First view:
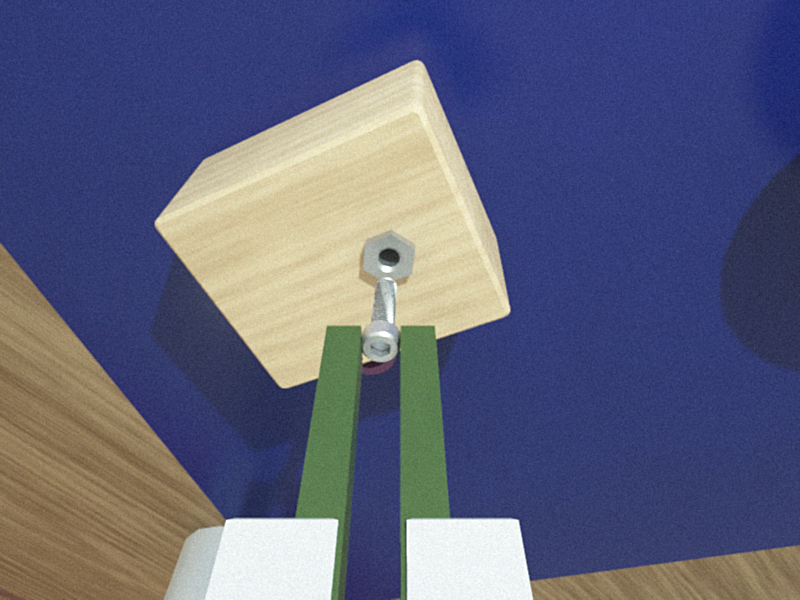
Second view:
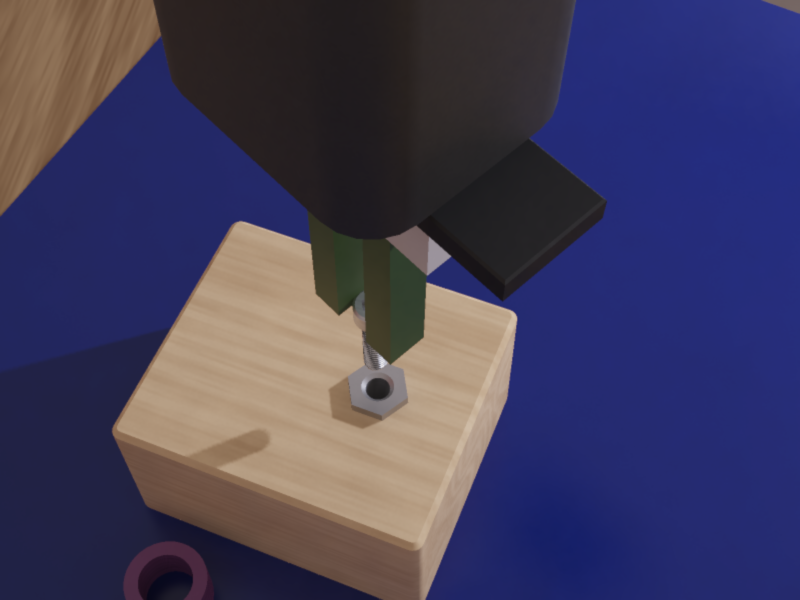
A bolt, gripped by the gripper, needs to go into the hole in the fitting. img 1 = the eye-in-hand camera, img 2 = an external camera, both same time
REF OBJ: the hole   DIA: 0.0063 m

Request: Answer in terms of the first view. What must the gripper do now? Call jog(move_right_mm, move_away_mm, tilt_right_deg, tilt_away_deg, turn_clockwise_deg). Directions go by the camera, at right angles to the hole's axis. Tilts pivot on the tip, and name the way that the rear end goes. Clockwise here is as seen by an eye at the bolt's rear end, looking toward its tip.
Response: jog(0.0, -0.1, 0, 0, 0)
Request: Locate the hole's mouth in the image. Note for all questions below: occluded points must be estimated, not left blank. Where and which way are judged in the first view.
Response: (388, 259)
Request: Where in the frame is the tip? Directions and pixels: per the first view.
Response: (386, 286)
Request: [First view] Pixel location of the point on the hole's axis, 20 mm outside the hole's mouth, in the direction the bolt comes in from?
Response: (384, 299)
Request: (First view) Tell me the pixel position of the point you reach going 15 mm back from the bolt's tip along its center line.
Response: (383, 320)
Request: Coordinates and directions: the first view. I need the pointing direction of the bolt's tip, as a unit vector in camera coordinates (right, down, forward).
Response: [0.04, -0.58, 0.81]
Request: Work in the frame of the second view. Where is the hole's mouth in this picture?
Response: (377, 386)
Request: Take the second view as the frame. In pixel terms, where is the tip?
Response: (375, 360)
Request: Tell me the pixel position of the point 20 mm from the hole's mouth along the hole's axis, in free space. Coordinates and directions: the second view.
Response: (375, 347)
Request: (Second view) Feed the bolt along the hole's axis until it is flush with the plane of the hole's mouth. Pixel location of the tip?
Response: (377, 387)
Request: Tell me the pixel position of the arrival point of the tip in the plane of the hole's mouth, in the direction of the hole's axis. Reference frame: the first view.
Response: (389, 260)
